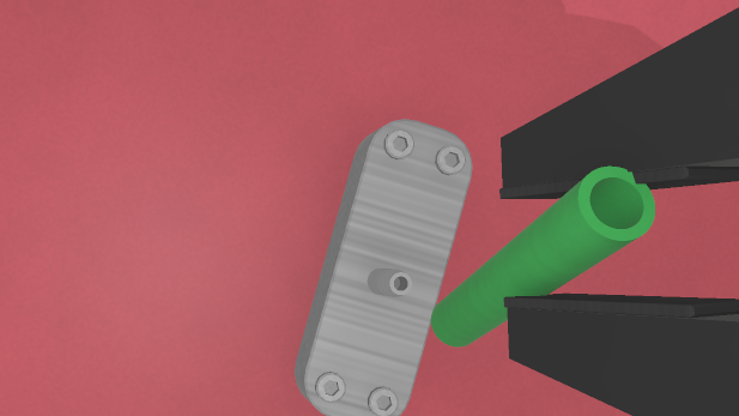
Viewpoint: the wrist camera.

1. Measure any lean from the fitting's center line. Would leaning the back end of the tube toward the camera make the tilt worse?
Yes

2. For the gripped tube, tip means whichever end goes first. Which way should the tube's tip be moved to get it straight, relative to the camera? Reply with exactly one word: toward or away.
toward

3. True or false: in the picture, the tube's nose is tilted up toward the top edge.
False

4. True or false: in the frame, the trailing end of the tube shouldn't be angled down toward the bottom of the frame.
False

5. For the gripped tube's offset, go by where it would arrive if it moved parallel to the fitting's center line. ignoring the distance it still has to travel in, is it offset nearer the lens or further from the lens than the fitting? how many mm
further from the lens, 5.0 mm
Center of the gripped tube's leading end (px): (455, 322)
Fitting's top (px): (400, 283)
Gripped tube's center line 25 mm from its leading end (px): (515, 277)
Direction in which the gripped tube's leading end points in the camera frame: [-0.08, 0.31, 0.95]
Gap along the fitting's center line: 15.7 mm
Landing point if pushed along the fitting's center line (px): (425, 315)
